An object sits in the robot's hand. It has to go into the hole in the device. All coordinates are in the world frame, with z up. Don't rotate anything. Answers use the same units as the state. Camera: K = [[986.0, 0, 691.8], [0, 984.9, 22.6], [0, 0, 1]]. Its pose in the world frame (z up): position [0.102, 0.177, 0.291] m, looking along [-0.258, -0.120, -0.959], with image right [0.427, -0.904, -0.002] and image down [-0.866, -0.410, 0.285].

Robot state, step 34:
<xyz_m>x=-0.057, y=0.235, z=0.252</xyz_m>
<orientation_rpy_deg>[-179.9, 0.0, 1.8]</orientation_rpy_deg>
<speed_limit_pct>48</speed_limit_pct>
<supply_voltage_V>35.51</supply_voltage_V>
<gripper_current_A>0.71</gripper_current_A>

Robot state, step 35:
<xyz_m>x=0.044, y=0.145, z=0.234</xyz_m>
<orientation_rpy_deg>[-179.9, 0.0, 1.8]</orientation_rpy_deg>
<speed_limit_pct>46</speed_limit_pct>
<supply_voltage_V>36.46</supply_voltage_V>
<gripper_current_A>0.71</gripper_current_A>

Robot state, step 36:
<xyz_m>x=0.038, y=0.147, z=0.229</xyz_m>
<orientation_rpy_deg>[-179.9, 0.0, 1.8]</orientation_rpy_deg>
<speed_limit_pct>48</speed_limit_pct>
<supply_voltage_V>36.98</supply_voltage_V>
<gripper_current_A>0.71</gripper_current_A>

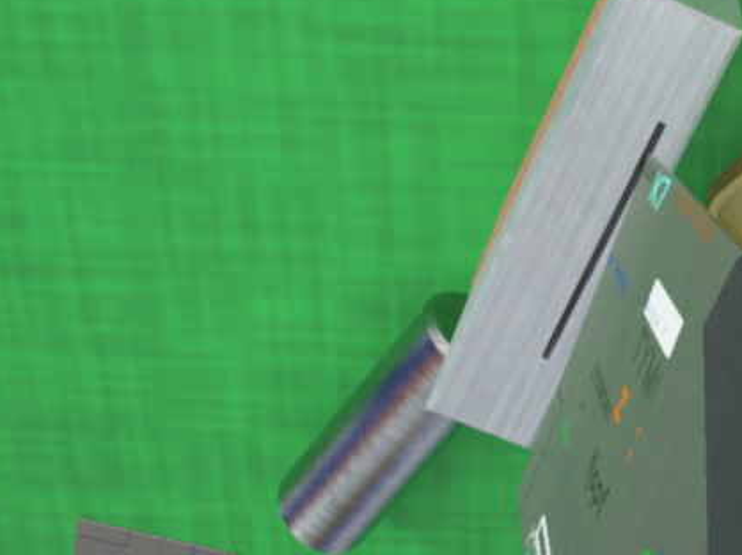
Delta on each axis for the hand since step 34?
x=0.095, y=-0.088, z=-0.023
